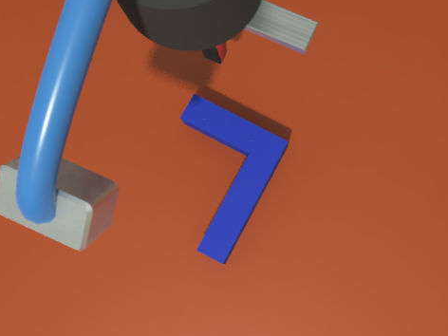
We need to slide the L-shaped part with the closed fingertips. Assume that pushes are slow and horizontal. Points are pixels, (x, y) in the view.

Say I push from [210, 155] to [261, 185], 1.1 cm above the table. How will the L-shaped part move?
It slides along with almost no turn.

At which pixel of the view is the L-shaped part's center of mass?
[236, 170]
